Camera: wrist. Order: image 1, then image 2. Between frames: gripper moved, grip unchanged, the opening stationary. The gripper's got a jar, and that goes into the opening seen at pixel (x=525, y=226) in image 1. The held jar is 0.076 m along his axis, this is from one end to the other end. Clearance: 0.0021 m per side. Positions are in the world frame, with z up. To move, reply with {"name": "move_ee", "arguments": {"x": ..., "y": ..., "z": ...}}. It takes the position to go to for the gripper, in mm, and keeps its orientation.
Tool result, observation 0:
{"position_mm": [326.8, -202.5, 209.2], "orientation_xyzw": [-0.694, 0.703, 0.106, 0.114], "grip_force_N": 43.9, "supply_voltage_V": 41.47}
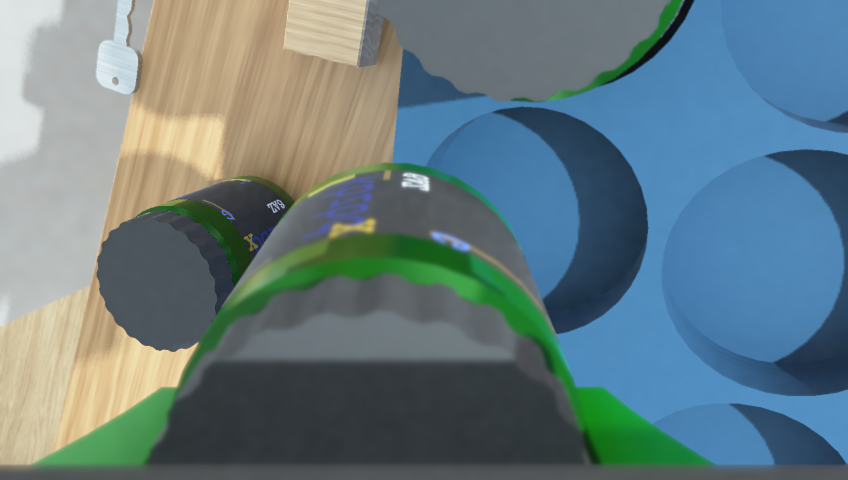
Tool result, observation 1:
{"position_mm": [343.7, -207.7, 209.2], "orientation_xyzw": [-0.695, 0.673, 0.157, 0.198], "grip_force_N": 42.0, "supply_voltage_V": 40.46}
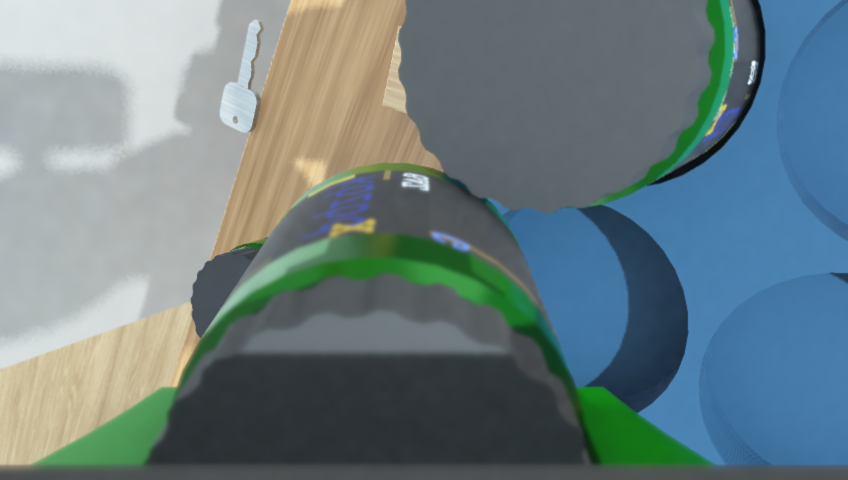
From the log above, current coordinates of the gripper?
[343.7, -207.7, 209.2]
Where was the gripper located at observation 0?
[326.8, -202.5, 209.2]
